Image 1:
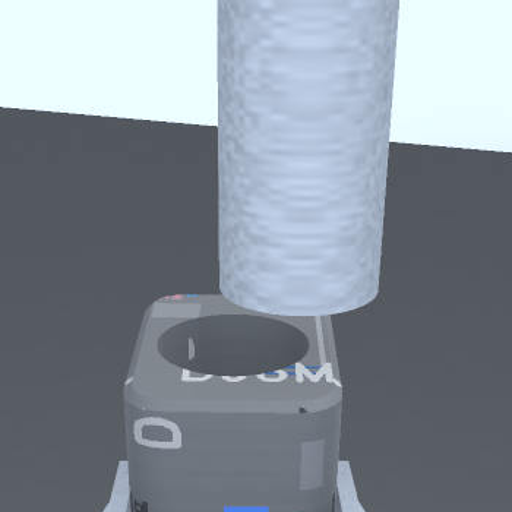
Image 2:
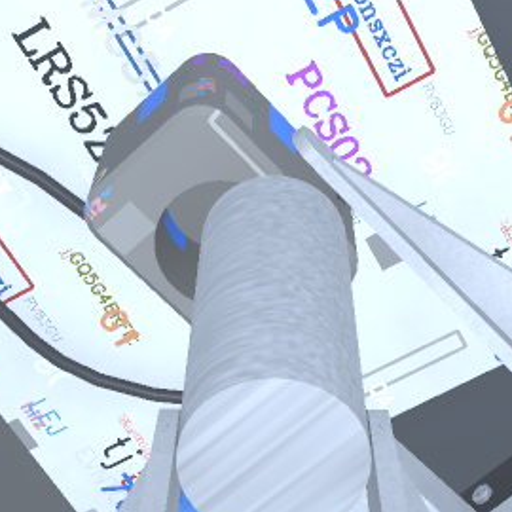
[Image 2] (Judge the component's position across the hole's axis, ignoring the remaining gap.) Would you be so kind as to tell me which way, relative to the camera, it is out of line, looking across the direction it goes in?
Toward the camera

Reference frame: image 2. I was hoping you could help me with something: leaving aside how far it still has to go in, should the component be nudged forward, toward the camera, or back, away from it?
back

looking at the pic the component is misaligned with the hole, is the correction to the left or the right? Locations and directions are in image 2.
to the left

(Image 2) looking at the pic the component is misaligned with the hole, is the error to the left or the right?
to the right
